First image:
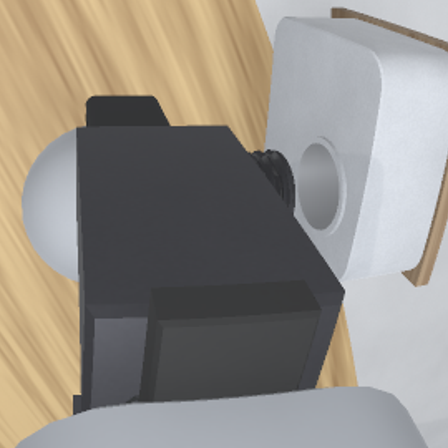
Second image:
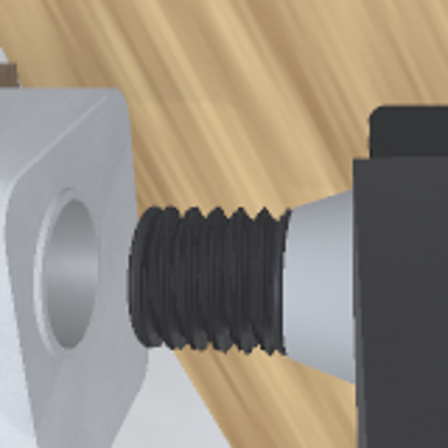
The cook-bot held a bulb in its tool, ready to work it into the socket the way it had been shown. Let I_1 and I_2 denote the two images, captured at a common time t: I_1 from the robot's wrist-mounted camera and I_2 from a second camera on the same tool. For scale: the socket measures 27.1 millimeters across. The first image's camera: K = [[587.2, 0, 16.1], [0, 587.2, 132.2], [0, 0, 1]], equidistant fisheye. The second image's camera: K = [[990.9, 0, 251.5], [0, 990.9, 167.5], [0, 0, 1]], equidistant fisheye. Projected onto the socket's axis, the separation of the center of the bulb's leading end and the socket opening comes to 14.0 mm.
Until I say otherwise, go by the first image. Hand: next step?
It's lined up and straight, so guide it straight in.
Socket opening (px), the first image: [317, 186]
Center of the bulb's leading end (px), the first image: [278, 191]
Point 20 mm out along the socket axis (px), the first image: [260, 191]
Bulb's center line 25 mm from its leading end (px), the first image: [202, 197]
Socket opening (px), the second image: [73, 274]
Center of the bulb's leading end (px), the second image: [147, 276]
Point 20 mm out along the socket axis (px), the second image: [180, 280]
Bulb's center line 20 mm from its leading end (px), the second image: [259, 281]
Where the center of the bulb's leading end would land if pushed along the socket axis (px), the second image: [73, 272]
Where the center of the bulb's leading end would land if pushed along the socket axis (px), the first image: [317, 188]

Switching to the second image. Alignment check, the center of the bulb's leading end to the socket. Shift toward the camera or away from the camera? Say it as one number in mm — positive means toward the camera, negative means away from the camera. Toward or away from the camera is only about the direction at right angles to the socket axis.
-0.2
